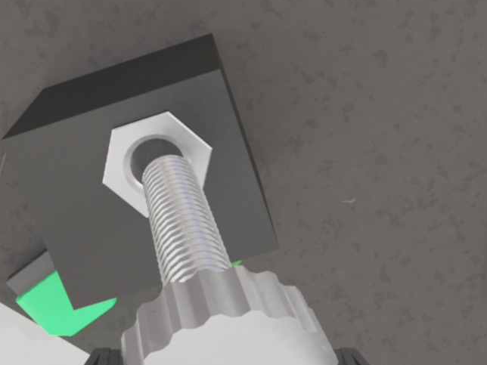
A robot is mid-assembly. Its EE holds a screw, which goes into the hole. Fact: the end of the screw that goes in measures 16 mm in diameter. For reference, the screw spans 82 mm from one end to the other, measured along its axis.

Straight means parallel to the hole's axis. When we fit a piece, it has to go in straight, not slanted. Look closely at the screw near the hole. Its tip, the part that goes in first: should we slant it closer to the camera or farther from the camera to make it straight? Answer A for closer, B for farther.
B
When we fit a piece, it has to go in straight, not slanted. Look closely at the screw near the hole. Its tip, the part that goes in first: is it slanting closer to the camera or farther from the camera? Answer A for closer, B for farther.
A
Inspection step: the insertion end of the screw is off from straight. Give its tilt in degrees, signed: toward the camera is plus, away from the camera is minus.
5°
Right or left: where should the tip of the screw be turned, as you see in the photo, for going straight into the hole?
right
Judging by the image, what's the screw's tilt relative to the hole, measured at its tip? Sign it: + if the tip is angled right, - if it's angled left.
-10°
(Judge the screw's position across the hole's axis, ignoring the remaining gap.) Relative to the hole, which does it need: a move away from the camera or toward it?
away
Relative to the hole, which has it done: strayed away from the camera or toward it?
toward
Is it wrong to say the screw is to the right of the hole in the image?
No
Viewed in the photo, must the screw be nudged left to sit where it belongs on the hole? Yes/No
Yes
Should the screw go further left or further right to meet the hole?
left
